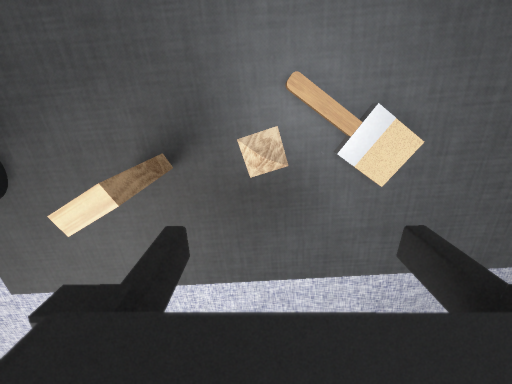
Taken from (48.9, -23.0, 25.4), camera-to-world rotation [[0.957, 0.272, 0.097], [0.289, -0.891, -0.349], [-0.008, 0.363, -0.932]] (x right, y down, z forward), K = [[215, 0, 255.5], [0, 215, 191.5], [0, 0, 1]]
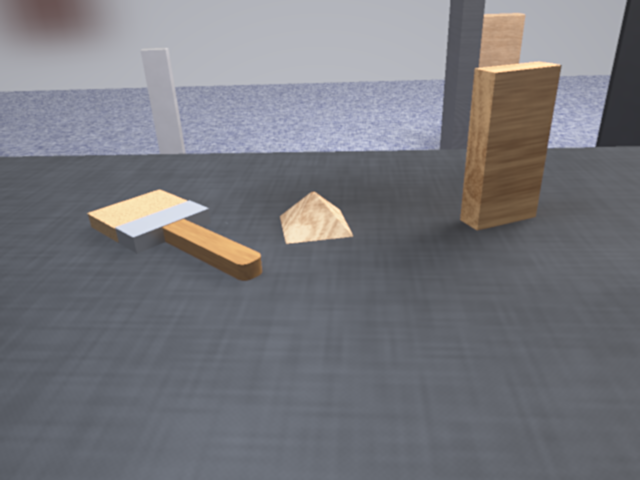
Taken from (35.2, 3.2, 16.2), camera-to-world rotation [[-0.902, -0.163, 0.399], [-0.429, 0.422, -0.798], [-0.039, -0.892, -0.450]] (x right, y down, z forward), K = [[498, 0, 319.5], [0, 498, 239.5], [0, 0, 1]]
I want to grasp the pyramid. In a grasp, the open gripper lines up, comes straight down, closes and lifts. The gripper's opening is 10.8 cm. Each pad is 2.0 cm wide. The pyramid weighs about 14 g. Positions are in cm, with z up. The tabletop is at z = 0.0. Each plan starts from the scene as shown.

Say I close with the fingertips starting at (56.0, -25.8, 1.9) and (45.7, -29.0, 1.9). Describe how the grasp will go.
It slips out of the fingers as they lift.

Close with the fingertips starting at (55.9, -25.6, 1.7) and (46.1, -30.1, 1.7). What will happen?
It slips out of the fingers as they lift.
